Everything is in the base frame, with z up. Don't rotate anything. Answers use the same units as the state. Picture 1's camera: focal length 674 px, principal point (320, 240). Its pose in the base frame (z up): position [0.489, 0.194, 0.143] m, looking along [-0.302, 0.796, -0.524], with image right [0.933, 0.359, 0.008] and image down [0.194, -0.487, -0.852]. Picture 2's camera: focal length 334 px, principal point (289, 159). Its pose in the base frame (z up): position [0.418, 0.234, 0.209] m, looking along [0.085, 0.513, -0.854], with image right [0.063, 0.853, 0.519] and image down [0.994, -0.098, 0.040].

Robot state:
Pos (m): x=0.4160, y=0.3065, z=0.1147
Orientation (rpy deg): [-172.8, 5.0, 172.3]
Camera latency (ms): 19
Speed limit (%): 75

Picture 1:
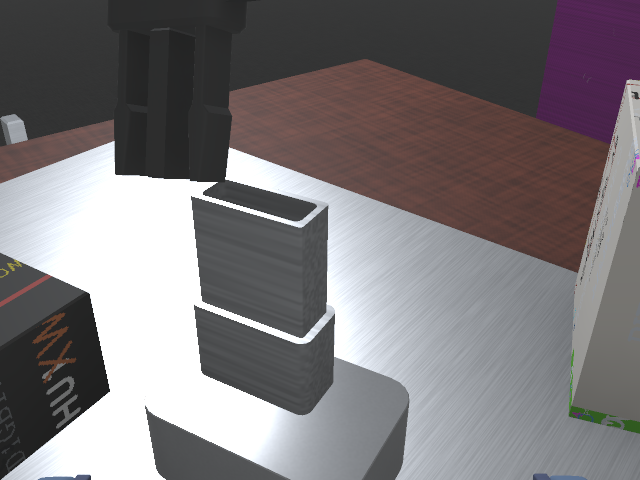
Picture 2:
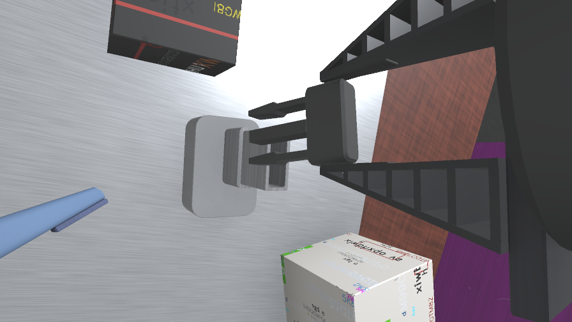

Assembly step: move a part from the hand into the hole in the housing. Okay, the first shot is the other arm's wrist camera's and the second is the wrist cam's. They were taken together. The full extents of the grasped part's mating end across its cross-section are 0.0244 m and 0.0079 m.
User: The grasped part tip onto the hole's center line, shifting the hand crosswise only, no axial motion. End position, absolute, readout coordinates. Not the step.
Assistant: x=0.4271, y=0.3225, z=0.1147
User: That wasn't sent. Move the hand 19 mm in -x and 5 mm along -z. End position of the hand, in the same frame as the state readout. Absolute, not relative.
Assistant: x=0.3970, y=0.3065, z=0.1097
